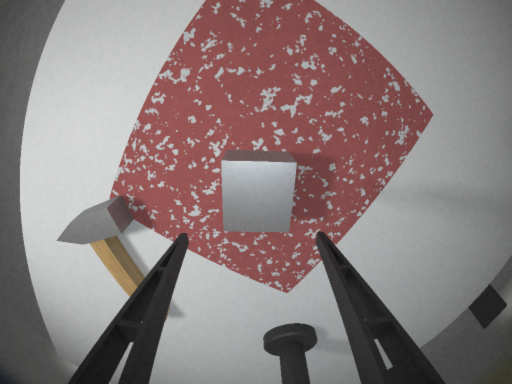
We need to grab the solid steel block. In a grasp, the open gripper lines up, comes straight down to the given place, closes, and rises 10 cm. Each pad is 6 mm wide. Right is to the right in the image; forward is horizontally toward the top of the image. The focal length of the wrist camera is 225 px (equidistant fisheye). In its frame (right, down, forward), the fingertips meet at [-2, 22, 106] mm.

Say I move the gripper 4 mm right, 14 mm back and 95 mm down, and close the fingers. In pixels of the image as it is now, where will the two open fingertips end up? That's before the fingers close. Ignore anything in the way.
[220, 189] and [291, 188]

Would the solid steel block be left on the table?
No

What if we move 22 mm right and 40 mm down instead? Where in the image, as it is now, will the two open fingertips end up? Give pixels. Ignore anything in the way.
[237, 202] and [333, 200]

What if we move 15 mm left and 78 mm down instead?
[194, 181] and [272, 180]

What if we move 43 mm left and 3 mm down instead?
[118, 231] and [228, 235]

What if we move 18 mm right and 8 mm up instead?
[221, 249] and [354, 244]
